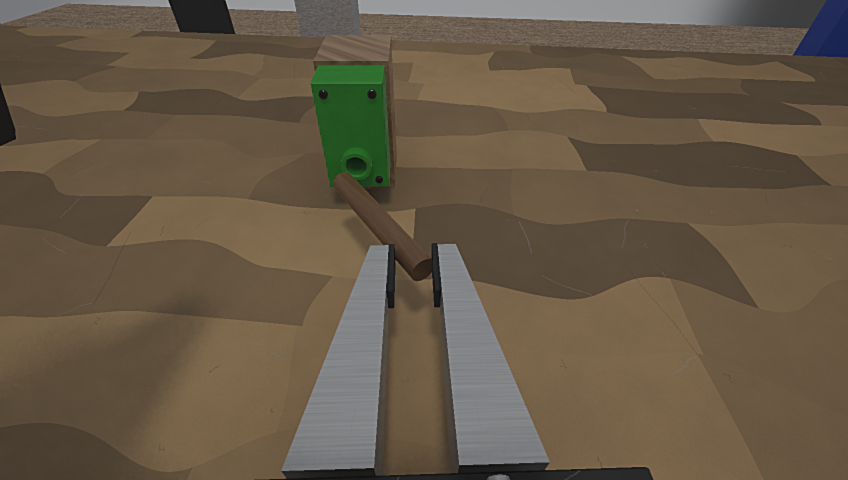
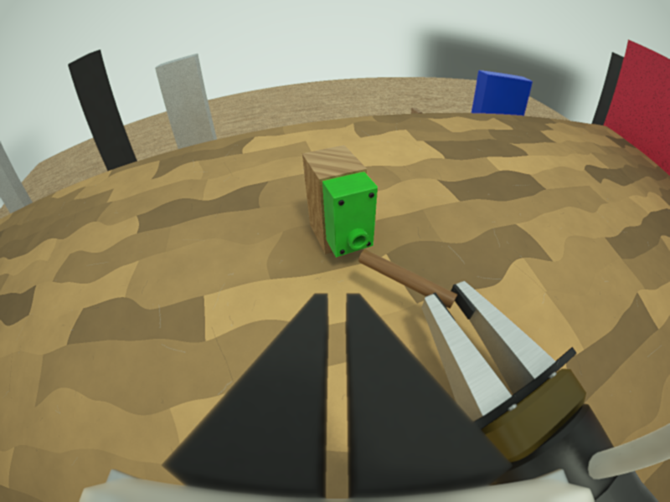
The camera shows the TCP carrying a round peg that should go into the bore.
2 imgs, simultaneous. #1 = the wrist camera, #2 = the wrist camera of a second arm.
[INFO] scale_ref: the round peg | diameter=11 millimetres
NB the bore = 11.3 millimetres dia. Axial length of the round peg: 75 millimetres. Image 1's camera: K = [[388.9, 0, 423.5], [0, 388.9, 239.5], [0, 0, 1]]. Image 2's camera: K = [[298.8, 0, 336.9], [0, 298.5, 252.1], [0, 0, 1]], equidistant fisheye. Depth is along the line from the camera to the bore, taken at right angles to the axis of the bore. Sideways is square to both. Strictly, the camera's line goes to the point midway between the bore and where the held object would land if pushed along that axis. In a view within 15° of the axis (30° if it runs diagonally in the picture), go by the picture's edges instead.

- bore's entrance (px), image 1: [356, 167]
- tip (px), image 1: [343, 181]
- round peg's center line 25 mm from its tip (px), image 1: [365, 206]
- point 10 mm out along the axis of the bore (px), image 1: [354, 177]
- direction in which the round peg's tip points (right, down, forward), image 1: [-0.55, -0.56, 0.62]
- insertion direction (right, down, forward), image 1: [-0.03, -0.68, 0.73]
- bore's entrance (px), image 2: [359, 241]
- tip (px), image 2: [362, 256]
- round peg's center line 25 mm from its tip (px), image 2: [391, 270]
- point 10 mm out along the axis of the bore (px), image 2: [365, 250]
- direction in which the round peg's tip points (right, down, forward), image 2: [-0.80, -0.41, 0.44]
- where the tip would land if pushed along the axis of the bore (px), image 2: [354, 242]
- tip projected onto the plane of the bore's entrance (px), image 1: [346, 164]

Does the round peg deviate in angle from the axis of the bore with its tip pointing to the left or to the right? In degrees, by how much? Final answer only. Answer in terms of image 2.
29.2 deg left

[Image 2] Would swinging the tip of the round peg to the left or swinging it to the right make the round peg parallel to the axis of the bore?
right

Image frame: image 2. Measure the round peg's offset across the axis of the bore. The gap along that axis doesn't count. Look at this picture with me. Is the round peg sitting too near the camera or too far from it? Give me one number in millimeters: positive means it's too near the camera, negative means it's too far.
+3.4 mm

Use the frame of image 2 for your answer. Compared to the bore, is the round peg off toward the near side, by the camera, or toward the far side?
Toward the near side, 3.4 mm.

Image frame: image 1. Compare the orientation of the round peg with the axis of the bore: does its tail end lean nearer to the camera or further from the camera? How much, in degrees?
10.7 deg nearer

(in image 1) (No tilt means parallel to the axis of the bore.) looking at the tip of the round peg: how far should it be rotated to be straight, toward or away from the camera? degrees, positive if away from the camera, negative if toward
-10.7°
